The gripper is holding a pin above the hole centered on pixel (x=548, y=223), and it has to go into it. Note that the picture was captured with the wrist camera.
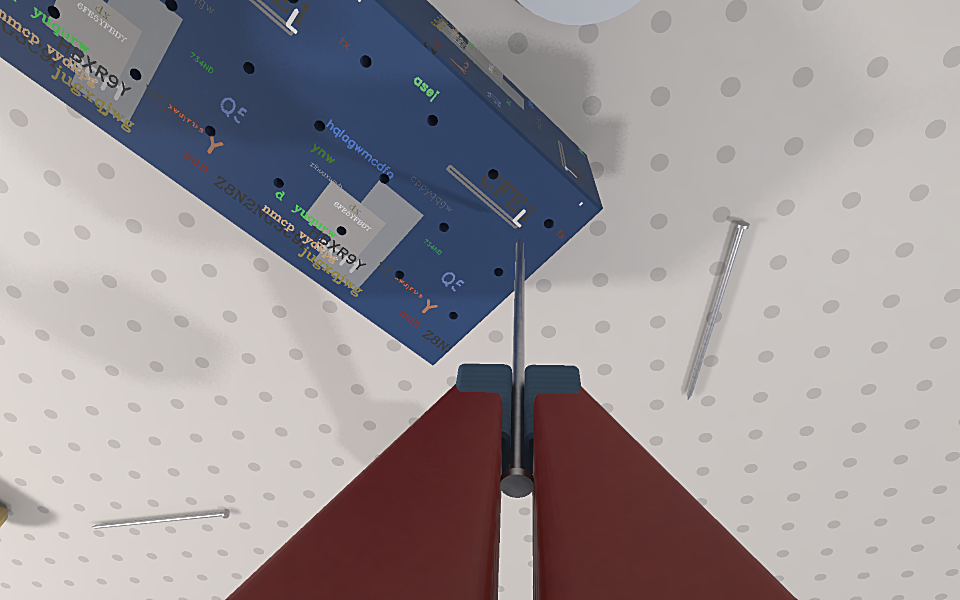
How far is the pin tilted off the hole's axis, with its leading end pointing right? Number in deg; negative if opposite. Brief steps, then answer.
Leading end at (520, 239)
50 mm back along its center line: (518, 387)
If it were straight, that would be at (518, 387)
The difference has a component of 0.0 px right
At about 6.97 px/mm, that's 0.0 / 6.97 = 0.0 mm
Its tail end leans asin(0.0 / 50) = 0° that way
=> 0
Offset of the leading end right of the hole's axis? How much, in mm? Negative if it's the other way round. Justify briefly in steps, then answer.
Leading end at (520, 239), hole at (548, 223)
Gap along the axis ≈ 8.1 mm
Pushed straight in, it lands at (520, 224)
Its miss has a component of 28.7 px left
Scale that way ≈ 4.4 px/mm
Offset = 28.7 / 4.4 = 6.5 mm
=> -6.5
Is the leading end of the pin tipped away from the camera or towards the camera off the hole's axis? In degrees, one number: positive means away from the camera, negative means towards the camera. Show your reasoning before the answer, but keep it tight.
If it were straight, the pin would be seen about 25° from end-on
It's seen about 25° from end-on
Its tail end leans 25 - 25 = 0°
=> 0
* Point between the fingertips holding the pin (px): (518, 382)
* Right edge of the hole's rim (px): (554, 223)
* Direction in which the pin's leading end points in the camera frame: [0.05, -0.53, 0.85]
